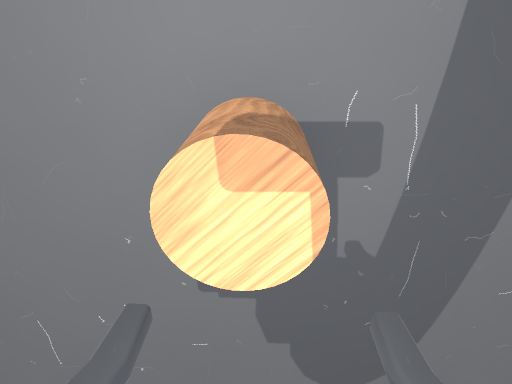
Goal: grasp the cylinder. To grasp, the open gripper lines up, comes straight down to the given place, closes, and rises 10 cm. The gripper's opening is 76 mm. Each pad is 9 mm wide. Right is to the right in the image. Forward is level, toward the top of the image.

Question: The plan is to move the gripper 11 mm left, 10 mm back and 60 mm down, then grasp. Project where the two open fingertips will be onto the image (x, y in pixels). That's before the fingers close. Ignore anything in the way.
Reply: (170, 239) and (313, 243)

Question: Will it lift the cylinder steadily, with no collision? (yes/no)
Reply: no

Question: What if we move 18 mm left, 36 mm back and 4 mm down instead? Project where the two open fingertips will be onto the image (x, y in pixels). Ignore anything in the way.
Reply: (123, 370) and (309, 377)
